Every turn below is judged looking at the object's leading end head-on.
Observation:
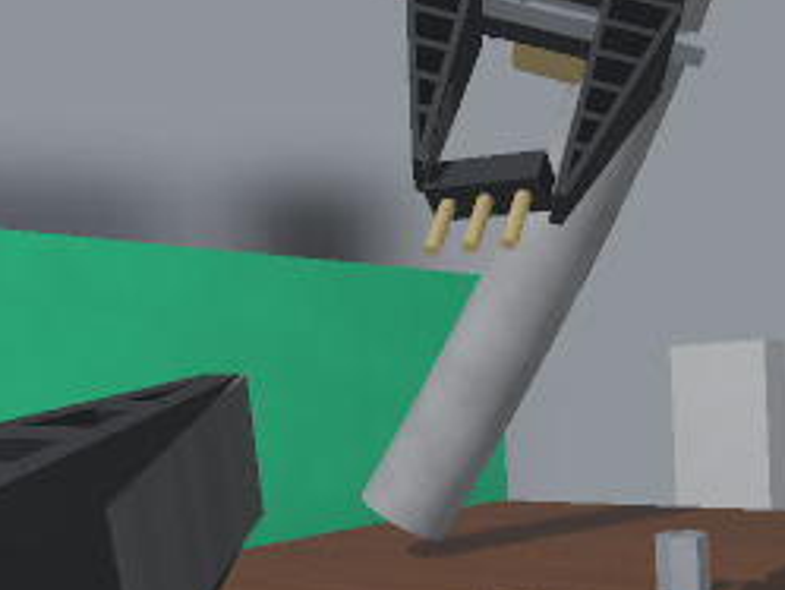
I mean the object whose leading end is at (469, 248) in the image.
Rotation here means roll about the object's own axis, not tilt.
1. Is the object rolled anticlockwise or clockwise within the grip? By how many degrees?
23° anticlockwise
